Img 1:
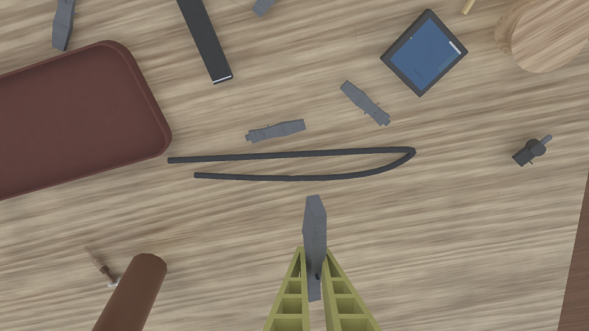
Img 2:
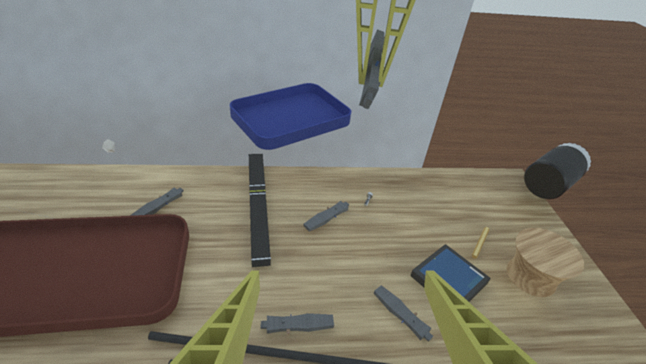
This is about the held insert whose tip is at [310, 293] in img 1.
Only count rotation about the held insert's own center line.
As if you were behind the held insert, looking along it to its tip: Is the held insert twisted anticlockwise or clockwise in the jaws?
Anticlockwise
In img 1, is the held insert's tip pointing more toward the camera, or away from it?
Away
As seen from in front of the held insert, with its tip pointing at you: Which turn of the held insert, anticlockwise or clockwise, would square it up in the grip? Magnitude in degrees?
Anticlockwise, 14°
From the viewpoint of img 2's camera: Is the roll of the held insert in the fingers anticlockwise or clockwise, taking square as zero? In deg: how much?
Clockwise, 14°
